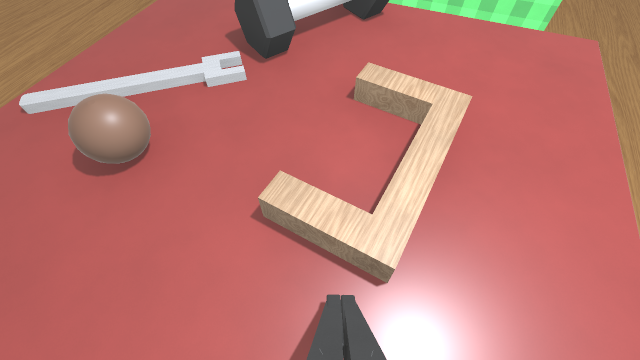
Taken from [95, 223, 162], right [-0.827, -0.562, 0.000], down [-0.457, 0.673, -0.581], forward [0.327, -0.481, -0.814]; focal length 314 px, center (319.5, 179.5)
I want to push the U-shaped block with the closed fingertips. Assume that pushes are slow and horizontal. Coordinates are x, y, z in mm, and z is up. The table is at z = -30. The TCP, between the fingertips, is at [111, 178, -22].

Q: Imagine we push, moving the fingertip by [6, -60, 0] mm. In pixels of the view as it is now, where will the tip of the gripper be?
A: [381, 219]

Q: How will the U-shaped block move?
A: It slides along with almost no turn.
